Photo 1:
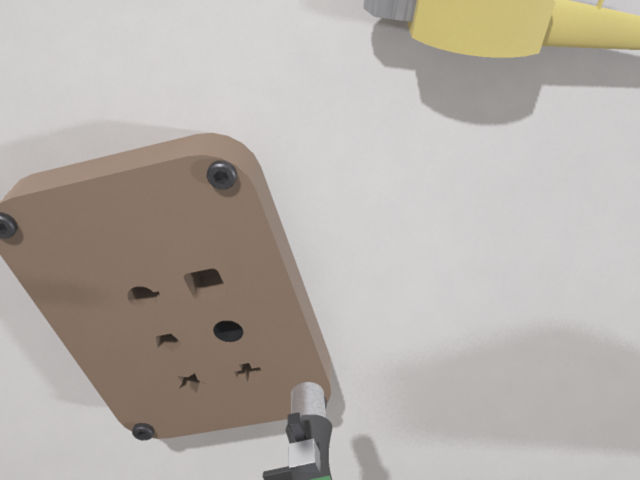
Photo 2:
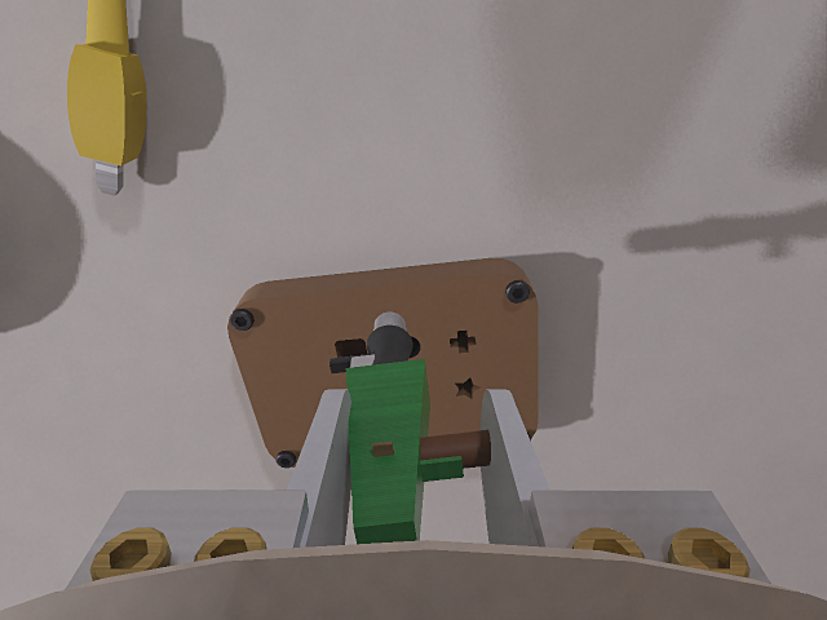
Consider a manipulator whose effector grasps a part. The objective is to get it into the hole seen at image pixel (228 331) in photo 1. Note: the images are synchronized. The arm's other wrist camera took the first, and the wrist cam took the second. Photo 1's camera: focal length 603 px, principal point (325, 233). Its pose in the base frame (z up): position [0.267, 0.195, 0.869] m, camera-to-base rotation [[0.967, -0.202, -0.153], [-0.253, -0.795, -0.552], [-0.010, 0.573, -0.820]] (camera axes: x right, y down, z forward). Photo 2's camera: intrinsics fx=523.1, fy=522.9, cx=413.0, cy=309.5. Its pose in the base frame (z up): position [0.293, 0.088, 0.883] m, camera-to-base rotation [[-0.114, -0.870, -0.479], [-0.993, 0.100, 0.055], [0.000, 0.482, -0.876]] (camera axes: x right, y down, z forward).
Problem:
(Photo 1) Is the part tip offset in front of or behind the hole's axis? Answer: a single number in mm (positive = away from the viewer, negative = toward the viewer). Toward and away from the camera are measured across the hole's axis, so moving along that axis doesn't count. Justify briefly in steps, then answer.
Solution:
Photo 1: tip at (307, 392), hole at (228, 331)
Photo 2: tip at (390, 325), hole at (407, 347)
Let g be the gap along the axis, d the offset away from photo 1's camera, and s the offset to the right in photo 1
s ≈ 19.5 mm
In photo 1 it looks 9.6 mm out along the axis: 0.71 g + 0.7 d - 0.06 s = 9.6
In photo 2 it looks -3.8 mm across the axis (right is positive): 0.97 d + 0.26 s = -3.8
Solving: g = 24.2 mm, d = -9.1 mm
Answer: -9.1
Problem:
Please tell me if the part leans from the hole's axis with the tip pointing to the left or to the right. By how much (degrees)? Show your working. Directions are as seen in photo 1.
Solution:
Tip at (307, 392)
10 mm back along its center line: (309, 433)
If it were straight, that would be at (305, 432)
The difference has a component of 4.0 px to the right
At about 5.08 px/mm, that's 4.0 / 5.08 = 0.8 mm
Its tail end leans asin(0.8 / 10) = 5° that way, so its tip points to the left
Answer: Left, 5 degrees
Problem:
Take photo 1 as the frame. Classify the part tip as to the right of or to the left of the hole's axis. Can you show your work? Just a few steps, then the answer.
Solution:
Tip at (307, 392), hole at (228, 331)
Gap along the axis ≈ 24.4 mm
Pushed straight in, it lands at (310, 313)
Its miss has a component of 79.5 px to the right
Scale that way ≈ 4.07 px/mm
Offset = 79.5 / 4.07 = 19.5 mm
Answer: Right
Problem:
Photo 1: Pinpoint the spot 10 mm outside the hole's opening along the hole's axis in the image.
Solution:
(222, 361)
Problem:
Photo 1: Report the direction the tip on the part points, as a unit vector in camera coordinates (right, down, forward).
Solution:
[-0.07, -0.59, 0.80]
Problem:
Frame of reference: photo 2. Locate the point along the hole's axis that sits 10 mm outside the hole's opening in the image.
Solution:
(406, 368)
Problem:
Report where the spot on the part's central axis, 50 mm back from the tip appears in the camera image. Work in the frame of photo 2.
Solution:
(387, 496)
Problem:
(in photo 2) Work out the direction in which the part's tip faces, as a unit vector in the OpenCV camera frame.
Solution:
[-0.03, -0.42, 0.91]
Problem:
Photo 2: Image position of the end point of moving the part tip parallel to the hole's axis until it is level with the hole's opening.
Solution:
(393, 277)
